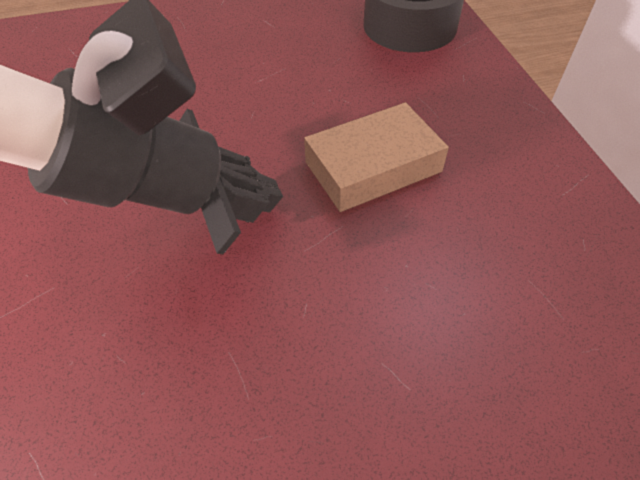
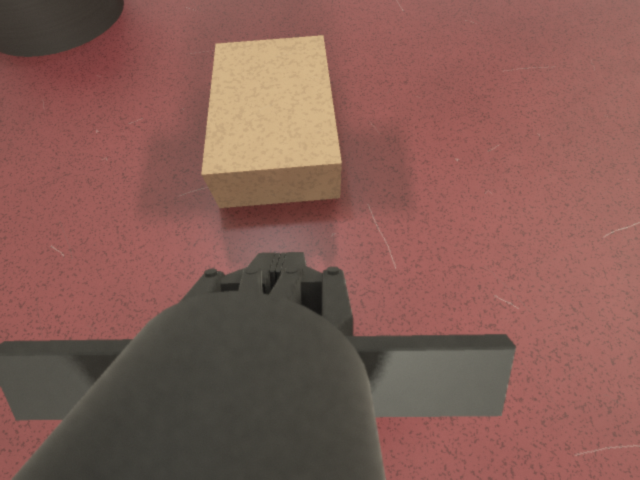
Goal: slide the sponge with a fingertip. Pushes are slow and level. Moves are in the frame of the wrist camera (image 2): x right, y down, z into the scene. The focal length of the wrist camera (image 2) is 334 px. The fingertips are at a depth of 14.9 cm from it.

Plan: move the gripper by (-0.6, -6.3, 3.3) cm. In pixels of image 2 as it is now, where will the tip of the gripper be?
(278, 151)

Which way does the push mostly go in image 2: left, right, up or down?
up

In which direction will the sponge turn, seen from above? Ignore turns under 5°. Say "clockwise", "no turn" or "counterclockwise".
no turn
